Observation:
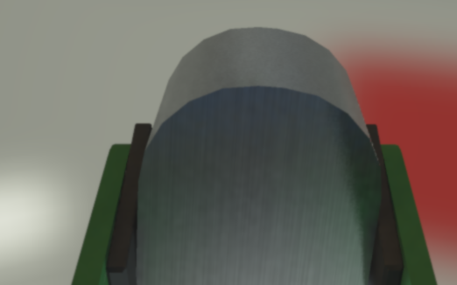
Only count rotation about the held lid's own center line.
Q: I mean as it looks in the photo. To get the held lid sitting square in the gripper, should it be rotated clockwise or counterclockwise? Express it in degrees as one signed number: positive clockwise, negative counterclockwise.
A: -4
